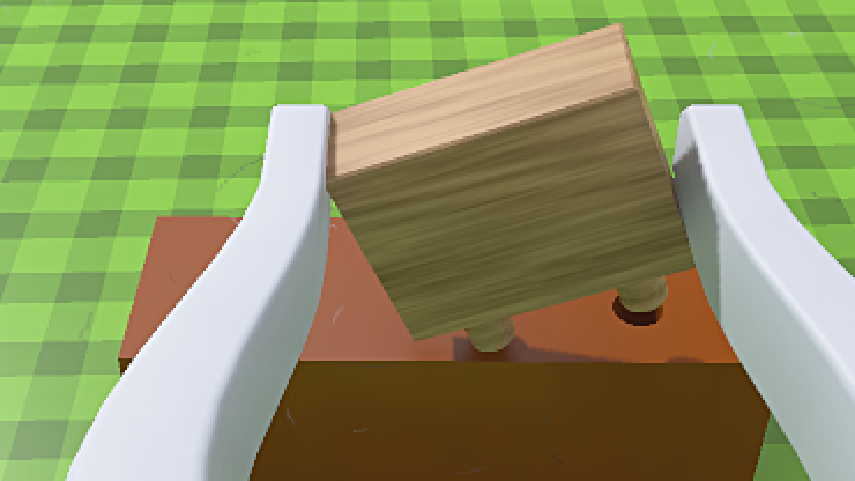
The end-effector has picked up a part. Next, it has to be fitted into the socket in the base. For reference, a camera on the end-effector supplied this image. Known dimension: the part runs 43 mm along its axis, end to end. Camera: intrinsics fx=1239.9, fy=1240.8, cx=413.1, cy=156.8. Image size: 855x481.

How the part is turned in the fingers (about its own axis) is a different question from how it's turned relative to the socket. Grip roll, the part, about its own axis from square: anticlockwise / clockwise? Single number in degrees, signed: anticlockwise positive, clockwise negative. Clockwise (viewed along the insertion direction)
+1
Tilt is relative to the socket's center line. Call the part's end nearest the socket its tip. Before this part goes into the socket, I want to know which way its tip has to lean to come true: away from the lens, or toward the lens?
Toward the lens
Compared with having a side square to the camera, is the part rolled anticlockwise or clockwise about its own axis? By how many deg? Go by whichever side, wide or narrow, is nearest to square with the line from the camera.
Clockwise, 12°
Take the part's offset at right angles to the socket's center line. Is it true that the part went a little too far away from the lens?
No
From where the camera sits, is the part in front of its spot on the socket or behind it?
in front
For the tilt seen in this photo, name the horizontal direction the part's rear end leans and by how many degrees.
Left, 20°
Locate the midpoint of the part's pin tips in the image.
[568, 316]
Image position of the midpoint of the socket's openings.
[563, 307]
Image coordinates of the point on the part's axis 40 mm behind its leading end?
[481, 120]
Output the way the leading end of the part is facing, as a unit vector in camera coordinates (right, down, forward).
[0.36, 0.71, 0.61]
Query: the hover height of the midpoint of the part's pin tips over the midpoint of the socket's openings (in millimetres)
5.4 mm
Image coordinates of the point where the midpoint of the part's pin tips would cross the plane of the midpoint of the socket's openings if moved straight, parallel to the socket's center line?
[566, 341]
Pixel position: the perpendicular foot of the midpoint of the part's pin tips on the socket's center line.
[565, 282]
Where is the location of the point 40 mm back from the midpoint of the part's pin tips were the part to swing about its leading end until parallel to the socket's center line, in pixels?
[592, 92]
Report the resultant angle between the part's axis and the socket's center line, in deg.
21°
